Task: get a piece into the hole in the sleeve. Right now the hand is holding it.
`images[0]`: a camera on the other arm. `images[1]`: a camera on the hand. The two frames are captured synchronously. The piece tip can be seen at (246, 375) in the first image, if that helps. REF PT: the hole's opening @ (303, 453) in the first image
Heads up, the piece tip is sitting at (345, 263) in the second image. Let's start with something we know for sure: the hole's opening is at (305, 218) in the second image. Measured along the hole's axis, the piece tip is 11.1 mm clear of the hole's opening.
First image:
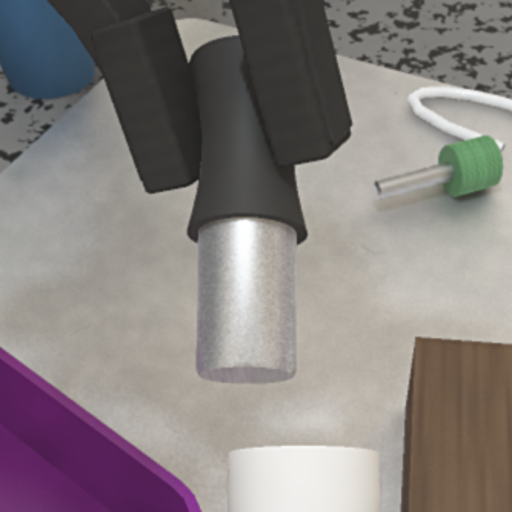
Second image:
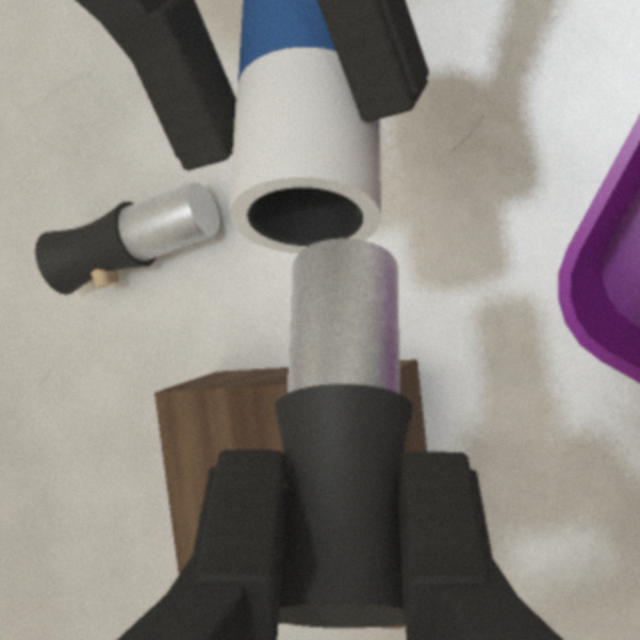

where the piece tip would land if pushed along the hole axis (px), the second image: (346, 194)
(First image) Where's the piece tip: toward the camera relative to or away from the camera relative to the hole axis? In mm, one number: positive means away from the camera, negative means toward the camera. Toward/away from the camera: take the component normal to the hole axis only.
-3.3
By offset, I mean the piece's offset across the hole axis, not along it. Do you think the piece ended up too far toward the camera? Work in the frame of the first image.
Yes
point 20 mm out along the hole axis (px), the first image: (303, 322)
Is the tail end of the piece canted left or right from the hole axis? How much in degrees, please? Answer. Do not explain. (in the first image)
0 degrees
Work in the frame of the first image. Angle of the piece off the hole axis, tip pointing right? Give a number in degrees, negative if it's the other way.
0
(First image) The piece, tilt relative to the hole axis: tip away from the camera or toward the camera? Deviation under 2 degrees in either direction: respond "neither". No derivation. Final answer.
neither
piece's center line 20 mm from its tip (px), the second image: (344, 399)
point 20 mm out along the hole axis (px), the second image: (301, 341)
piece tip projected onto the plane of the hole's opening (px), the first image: (245, 451)
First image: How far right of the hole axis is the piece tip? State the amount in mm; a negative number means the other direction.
-8.5
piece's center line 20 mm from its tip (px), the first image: (247, 243)
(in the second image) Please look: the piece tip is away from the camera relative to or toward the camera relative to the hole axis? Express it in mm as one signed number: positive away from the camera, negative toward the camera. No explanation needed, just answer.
-6.9
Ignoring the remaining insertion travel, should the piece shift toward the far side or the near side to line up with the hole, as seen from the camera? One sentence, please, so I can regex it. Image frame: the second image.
It should shift toward the far side.
